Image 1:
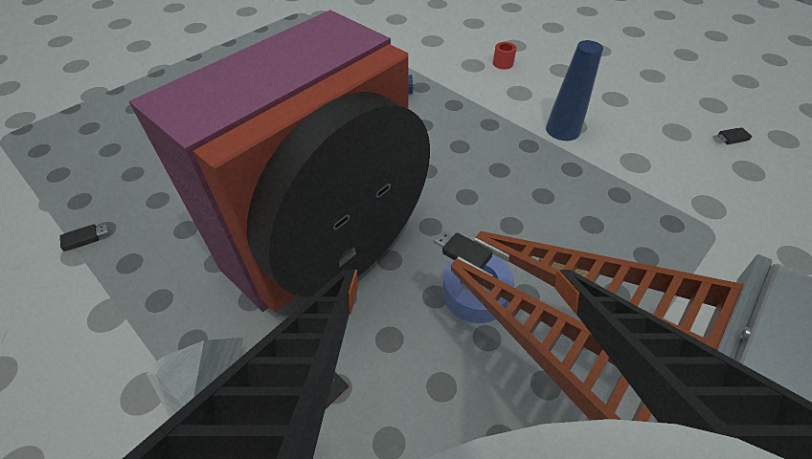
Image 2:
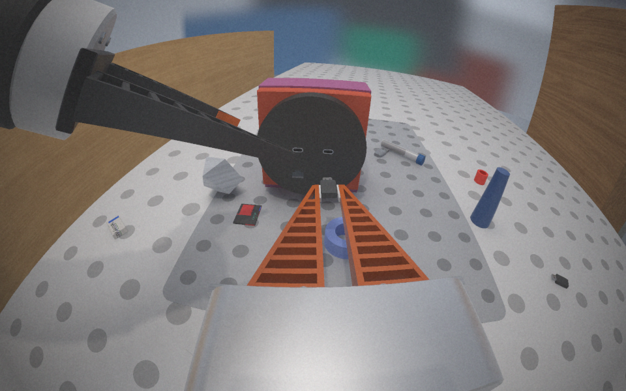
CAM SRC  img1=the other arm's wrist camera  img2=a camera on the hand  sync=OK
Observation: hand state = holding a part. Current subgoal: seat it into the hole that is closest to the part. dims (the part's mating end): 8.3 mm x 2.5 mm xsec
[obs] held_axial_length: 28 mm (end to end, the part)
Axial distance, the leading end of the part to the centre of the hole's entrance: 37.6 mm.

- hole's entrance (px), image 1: (383, 190)
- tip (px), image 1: (438, 236)
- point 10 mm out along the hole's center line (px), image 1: (397, 199)
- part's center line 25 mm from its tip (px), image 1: (480, 259)
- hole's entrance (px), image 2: (328, 151)
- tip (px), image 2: (327, 178)
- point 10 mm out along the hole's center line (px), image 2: (328, 156)
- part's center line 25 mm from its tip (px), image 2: (329, 193)
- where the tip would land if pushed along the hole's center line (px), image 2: (327, 157)
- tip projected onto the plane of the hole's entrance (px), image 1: (383, 199)
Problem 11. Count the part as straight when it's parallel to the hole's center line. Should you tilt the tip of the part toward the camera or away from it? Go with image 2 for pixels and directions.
toward
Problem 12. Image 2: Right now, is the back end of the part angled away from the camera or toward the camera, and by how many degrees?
Toward the camera, 5 degrees
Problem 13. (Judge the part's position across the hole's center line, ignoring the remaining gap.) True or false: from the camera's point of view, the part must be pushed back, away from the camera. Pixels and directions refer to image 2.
False
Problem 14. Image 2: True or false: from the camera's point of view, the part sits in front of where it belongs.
False
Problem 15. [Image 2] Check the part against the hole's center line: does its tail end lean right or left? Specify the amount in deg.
right, 4 degrees
